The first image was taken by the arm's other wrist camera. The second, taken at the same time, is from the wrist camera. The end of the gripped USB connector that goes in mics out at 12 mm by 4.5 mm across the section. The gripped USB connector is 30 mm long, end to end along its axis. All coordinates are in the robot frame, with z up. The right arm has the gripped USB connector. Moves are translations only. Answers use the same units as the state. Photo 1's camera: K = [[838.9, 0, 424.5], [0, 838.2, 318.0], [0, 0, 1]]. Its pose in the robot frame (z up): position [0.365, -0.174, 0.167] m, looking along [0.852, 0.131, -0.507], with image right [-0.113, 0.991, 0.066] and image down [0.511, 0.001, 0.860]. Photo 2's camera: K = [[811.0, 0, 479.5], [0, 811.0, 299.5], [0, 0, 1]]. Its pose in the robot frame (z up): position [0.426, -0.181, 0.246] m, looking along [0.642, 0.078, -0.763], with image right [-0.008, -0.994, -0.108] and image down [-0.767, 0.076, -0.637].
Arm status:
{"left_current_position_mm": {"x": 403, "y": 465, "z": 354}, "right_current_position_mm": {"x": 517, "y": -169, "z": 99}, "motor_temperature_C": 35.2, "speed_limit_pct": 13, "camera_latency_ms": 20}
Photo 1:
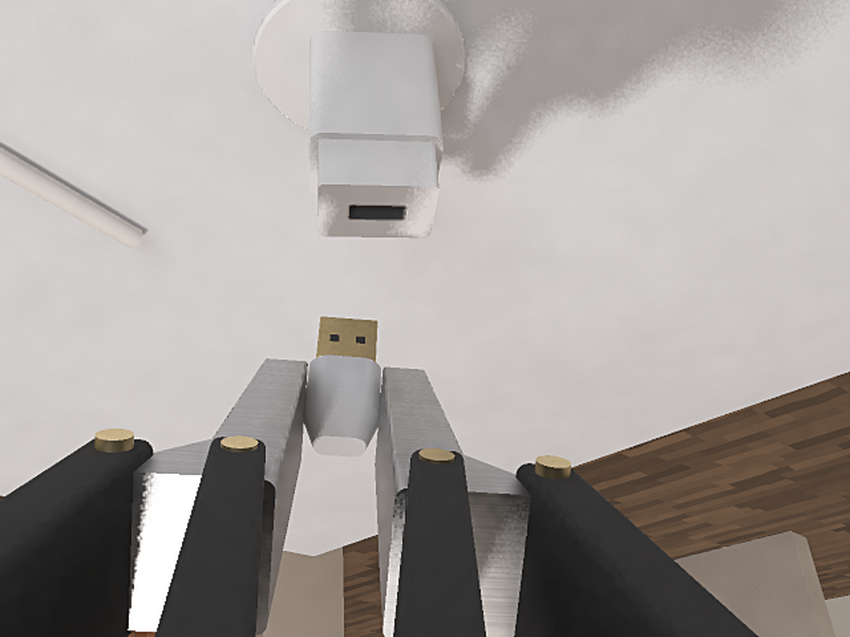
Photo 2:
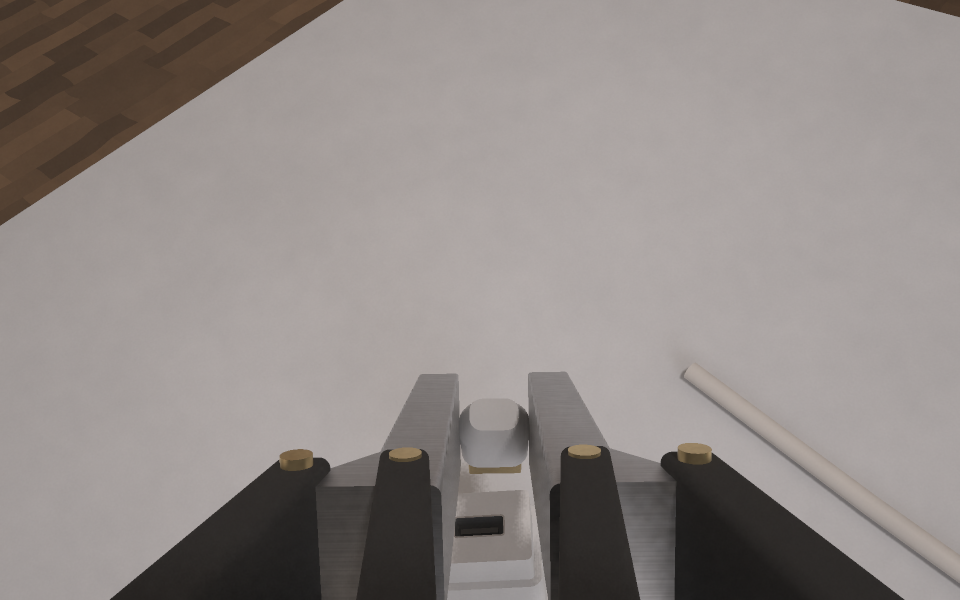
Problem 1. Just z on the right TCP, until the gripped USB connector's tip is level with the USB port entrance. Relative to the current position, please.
{"x": 0, "y": 0, "z": -28}
